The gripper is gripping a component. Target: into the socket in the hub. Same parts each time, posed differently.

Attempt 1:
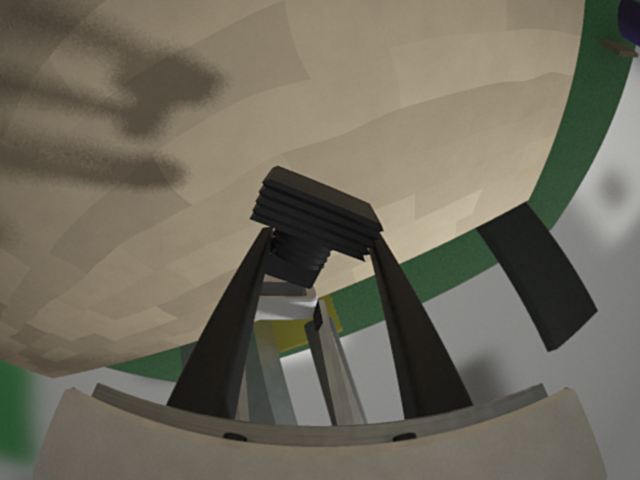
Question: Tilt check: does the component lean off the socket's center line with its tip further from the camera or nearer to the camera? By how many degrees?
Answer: 3° nearer
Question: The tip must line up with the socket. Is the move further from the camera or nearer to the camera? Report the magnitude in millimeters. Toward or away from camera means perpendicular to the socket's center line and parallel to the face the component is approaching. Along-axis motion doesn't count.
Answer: 7.2 mm further
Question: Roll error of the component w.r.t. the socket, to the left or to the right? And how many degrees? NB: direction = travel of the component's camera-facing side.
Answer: 13° left
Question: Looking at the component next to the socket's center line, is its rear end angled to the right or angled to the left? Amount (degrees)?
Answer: 12° right
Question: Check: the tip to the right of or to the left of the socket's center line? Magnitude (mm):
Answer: 2.0 mm right

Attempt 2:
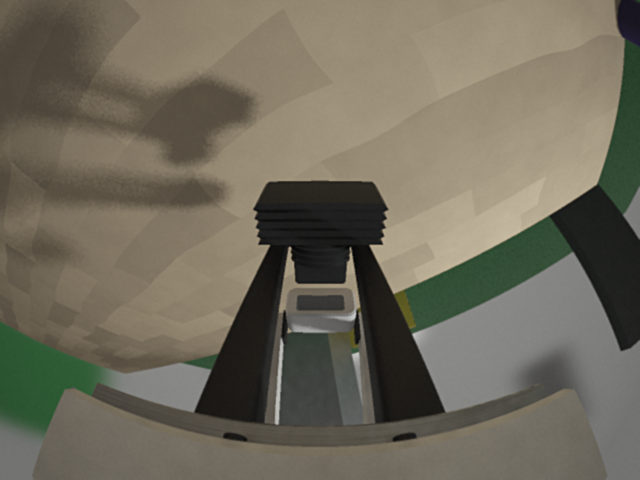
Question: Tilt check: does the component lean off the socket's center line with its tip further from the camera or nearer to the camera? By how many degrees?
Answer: 0°
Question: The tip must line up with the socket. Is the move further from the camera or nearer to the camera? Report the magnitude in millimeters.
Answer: 0.0 mm
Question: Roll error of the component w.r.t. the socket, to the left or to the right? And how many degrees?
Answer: 0°
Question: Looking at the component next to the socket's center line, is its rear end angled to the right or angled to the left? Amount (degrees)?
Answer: 0°
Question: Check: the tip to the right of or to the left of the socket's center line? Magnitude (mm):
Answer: 0.0 mm

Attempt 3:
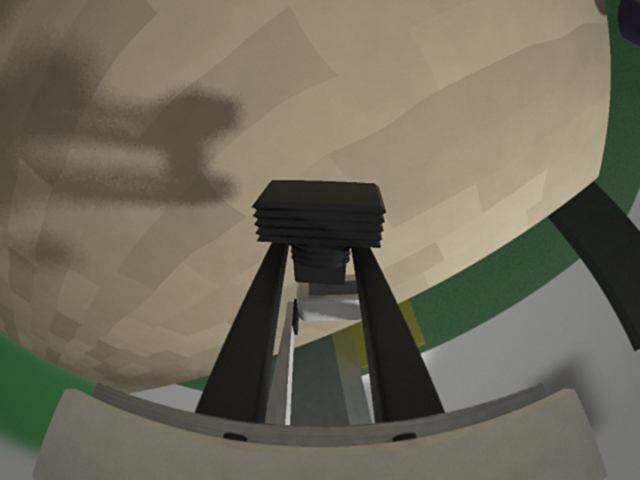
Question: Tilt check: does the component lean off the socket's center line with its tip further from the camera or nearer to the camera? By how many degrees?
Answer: 5° further
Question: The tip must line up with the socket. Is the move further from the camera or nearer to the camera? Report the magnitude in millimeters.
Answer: 0.7 mm further
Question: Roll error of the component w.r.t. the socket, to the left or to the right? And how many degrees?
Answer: 5° left
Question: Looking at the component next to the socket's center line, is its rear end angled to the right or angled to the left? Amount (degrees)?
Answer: 2° right
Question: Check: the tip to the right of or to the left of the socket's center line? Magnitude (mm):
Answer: 6.8 mm left

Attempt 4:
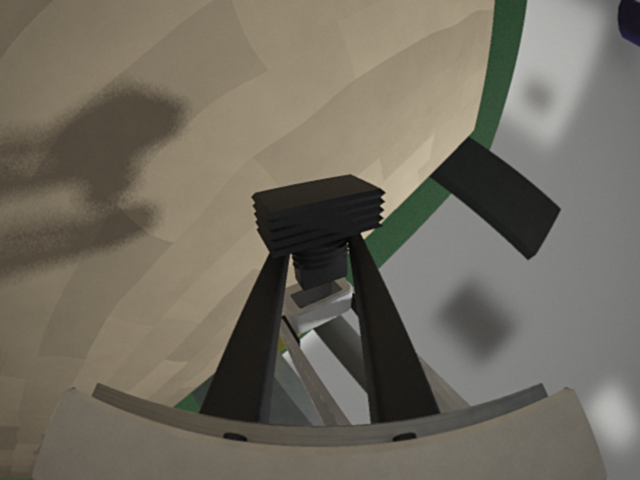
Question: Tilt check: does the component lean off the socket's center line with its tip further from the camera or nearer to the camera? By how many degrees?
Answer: 2° nearer
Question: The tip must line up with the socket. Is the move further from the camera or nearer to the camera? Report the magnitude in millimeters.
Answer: 0.1 mm nearer
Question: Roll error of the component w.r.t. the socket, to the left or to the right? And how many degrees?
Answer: 6° left
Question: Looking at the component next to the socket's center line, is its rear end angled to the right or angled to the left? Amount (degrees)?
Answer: 2° left
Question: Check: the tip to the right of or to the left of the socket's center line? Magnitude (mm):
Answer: 2.9 mm right

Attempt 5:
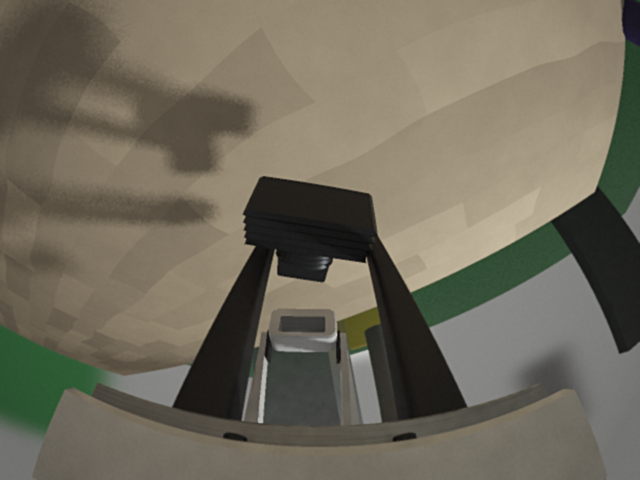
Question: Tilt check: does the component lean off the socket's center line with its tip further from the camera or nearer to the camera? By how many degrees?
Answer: 13° further
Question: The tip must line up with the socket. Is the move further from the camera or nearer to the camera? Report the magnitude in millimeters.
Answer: 11.0 mm nearer
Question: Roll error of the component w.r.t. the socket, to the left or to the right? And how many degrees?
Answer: 3° left
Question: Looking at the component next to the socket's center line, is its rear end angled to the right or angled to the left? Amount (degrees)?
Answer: 8° right
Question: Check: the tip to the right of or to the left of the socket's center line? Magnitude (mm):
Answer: 1.6 mm right

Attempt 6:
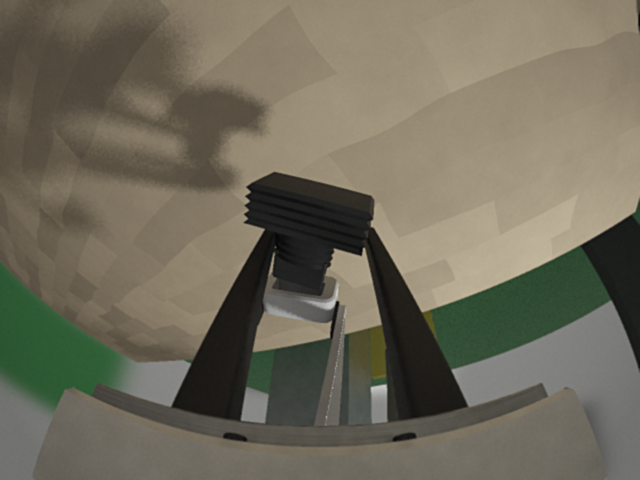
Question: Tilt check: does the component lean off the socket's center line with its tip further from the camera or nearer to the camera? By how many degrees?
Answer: 1° further
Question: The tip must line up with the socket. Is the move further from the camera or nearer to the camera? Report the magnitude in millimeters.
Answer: 2.1 mm further
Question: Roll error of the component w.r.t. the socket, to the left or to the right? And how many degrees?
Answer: 1° left
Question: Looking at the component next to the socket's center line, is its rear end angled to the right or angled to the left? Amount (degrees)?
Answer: 10° right
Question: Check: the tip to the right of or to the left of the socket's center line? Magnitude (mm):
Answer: 0.1 mm left

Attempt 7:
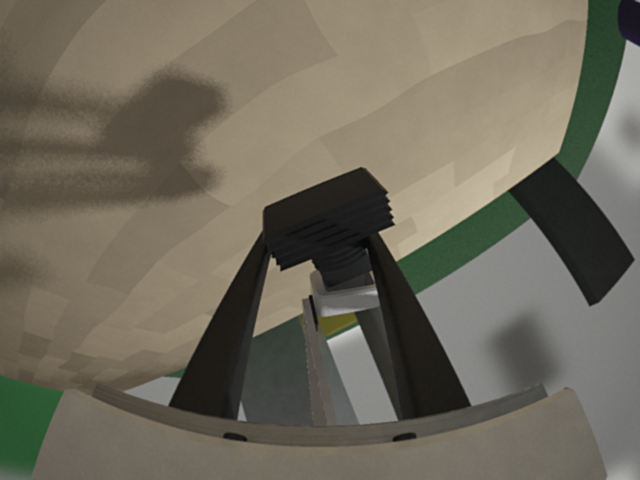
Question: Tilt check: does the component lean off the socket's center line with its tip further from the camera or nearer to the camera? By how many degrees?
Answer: 8° further
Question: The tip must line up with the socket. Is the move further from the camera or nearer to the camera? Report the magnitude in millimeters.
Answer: 0.5 mm nearer
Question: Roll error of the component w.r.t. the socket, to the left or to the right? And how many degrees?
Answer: 2° left
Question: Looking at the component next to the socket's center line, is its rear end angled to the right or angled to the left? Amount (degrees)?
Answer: 19° left
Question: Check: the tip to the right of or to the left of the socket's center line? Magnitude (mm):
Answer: 0.3 mm left

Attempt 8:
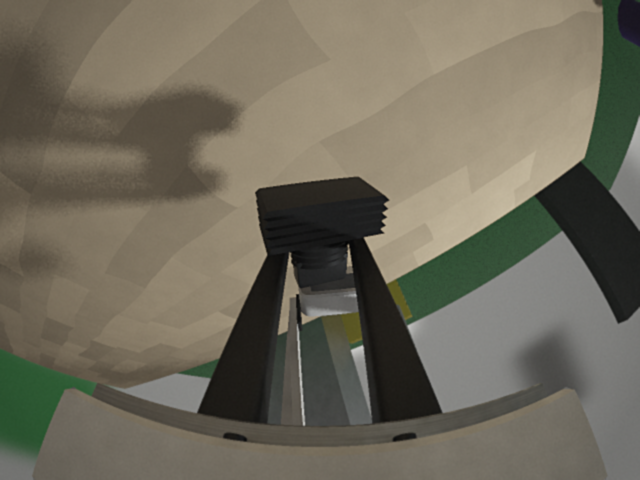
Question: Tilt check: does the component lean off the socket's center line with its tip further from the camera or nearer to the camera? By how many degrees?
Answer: 0°
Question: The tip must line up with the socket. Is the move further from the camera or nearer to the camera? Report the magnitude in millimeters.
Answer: 1.5 mm further
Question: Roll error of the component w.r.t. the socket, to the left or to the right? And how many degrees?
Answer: 14° right
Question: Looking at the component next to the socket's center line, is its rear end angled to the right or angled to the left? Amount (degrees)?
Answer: 2° right
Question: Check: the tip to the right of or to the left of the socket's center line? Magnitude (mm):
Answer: 8.1 mm left
